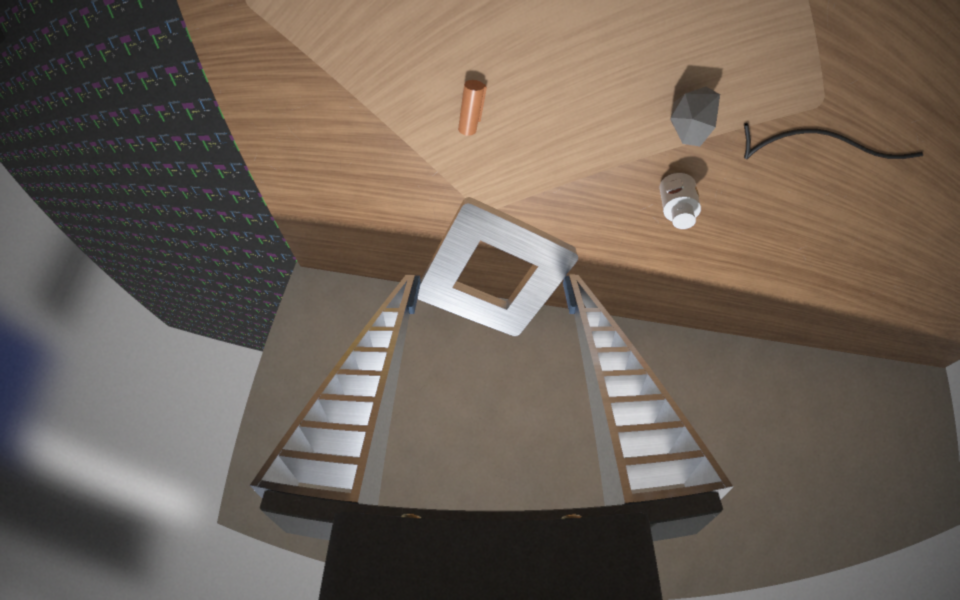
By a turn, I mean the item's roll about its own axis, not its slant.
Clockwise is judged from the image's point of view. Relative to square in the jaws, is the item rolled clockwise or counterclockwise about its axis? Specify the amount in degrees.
28 degrees clockwise
